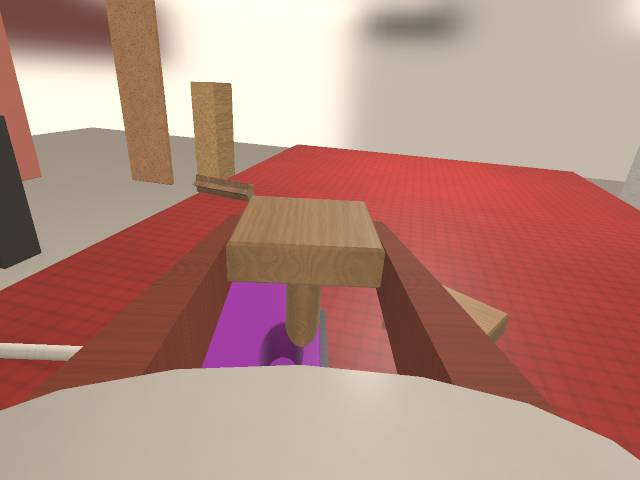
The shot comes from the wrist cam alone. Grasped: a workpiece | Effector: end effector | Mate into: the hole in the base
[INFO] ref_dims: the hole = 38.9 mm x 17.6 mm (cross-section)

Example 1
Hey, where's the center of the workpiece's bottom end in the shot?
(302,320)
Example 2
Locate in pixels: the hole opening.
(281,351)
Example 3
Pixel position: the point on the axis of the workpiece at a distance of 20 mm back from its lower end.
(304,278)
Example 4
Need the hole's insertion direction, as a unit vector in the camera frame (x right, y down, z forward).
[-0.06, 0.91, 0.40]
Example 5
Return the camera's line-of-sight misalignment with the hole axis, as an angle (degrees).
49
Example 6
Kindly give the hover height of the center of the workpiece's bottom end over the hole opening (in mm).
10.9
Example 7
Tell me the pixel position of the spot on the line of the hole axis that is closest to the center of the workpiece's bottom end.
(281,329)
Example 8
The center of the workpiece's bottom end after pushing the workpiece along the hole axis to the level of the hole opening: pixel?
(301,340)
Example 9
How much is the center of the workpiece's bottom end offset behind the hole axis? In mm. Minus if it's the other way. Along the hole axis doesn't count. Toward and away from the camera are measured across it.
6.7
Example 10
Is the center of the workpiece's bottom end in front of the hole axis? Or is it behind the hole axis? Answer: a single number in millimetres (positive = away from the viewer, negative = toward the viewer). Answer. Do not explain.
6.7
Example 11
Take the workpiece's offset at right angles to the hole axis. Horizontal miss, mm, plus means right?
8.5 mm
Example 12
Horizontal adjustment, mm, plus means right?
-8.5 mm
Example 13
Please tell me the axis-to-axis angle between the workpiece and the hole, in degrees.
0
